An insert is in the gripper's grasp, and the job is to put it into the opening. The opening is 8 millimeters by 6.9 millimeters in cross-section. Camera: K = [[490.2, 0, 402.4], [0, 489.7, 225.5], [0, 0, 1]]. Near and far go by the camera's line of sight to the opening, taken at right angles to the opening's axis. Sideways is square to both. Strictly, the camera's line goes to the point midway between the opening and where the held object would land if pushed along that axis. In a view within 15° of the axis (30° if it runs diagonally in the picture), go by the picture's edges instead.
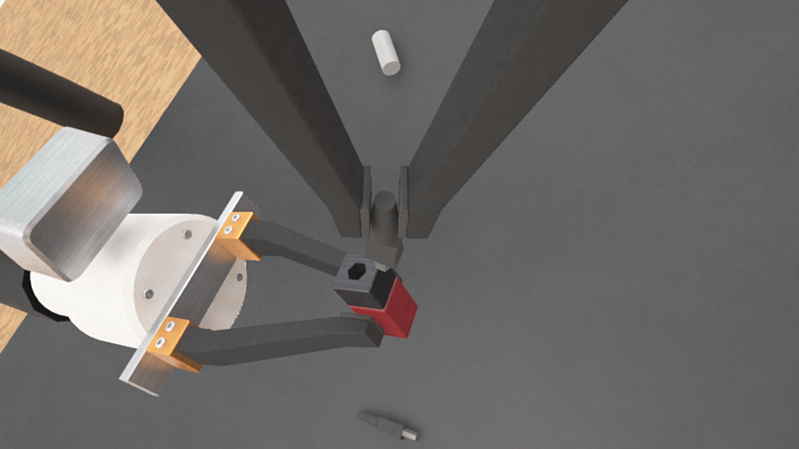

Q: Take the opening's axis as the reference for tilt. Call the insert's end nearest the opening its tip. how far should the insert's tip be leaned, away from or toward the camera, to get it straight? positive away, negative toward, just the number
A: -30°
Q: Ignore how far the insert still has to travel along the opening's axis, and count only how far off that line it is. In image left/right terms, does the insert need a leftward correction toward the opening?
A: Yes
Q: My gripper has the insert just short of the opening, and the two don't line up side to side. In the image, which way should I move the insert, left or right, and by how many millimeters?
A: Left, 9 mm
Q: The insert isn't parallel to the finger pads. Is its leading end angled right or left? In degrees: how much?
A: 0°
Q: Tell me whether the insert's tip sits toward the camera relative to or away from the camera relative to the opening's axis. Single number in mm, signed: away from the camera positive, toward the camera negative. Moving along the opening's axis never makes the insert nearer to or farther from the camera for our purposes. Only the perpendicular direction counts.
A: -7
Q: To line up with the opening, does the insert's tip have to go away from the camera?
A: Yes
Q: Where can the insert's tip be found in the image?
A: (383, 262)
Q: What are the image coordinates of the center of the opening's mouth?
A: (356, 271)
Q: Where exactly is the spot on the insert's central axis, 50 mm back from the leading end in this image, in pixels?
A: (384, 211)
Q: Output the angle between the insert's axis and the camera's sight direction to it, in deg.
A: 15°
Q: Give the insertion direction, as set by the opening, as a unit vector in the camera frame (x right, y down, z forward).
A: [0.36, 0.59, 0.72]
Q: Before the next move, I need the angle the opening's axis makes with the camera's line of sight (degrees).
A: 43°
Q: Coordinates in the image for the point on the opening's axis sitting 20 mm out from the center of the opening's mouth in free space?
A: (330, 239)
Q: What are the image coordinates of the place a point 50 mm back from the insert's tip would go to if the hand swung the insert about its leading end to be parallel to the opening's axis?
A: (312, 163)
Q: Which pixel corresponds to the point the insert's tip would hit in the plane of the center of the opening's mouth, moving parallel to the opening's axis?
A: (387, 267)
